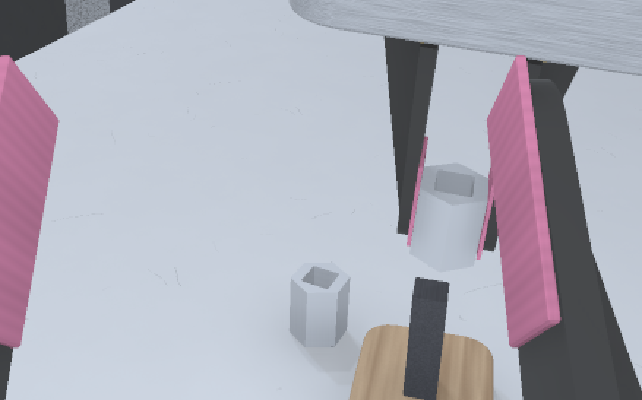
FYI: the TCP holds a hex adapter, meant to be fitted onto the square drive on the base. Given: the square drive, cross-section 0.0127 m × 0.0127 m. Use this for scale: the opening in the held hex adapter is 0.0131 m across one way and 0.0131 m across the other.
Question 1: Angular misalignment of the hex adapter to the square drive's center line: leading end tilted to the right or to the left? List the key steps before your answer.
Leading end at (442, 248)
20 mm back along its center line: (450, 204)
If it were straight, that would be at (448, 200)
The difference has a component of 3.2 px to the right
At about 2.89 px/mm, that's 3.2 / 2.89 = 1.1 mm
Its top leans asin(1.1 / 20) = 3° that way, so its leading end points to the left
Answer: left
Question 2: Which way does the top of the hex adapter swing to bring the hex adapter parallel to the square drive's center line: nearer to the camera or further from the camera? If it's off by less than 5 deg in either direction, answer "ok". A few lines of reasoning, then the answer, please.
If it were straight, the hex adapter would be seen about 58° from end-on
It's seen about 51° from end-on
Its top leans 58 - 51 = 7° nearer to the camera, so its leading end points further from the camera
Answer: further
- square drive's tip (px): (431, 289)
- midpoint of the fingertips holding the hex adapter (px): (445, 235)
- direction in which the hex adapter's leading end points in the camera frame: [-0.07, 0.88, 0.47]
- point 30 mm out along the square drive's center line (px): (439, 218)
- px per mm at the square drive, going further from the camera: 1.6
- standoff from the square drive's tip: 16.2 mm
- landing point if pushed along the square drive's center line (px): (438, 286)
